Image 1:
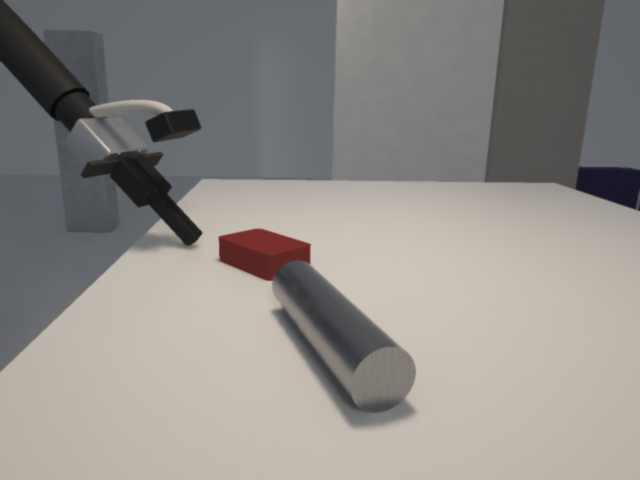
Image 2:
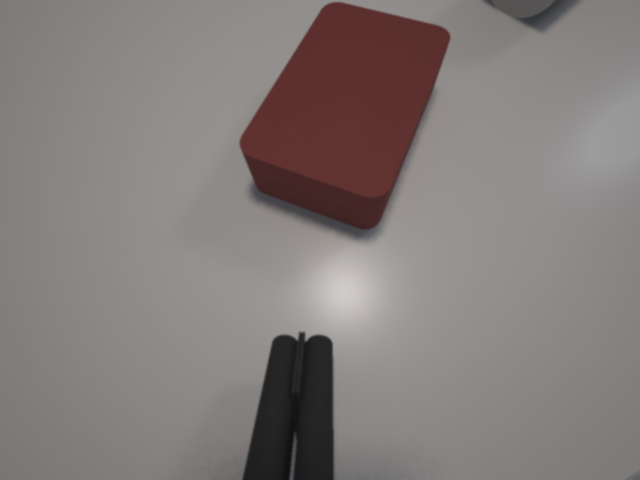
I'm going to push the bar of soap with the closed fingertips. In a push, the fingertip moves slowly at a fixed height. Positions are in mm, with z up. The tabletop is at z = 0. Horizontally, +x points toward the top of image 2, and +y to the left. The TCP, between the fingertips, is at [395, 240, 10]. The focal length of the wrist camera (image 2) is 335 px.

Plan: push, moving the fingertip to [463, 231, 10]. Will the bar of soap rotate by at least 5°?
No.

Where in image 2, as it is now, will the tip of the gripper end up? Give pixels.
[328, 177]

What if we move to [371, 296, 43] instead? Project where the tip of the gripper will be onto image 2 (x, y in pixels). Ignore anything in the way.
[35, 461]

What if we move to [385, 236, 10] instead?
[314, 386]
